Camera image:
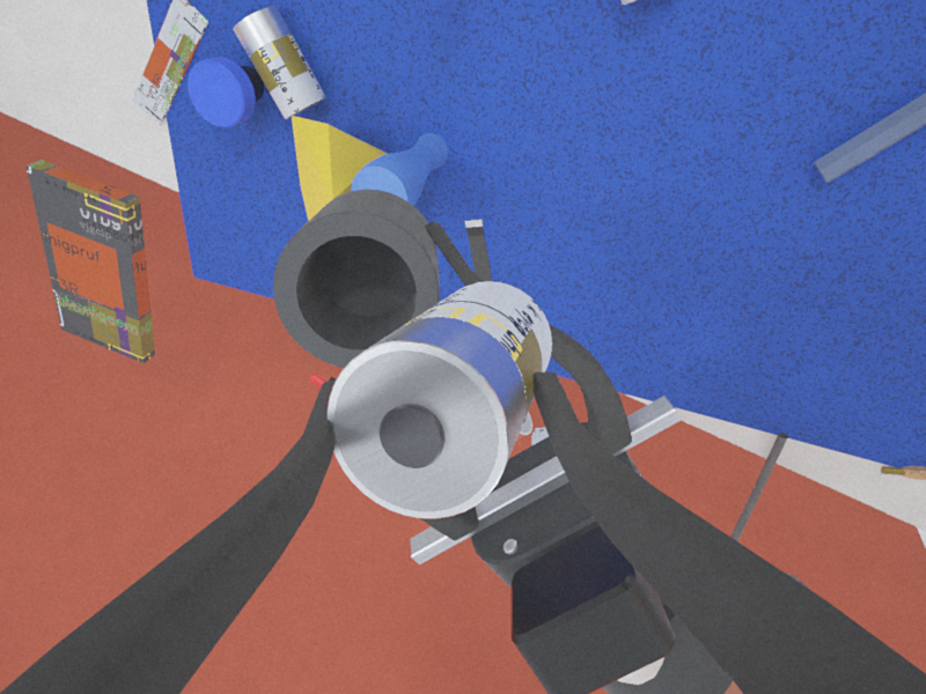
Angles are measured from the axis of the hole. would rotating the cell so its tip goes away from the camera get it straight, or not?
no
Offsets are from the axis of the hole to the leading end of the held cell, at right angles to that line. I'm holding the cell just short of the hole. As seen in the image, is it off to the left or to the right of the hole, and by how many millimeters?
To the right, 30 mm
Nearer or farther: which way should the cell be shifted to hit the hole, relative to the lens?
Nearer
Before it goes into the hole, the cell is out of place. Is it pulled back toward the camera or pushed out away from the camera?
Pushed out
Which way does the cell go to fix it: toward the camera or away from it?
Toward the camera, 5 mm.
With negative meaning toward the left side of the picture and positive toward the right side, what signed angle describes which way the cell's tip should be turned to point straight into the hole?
-18°
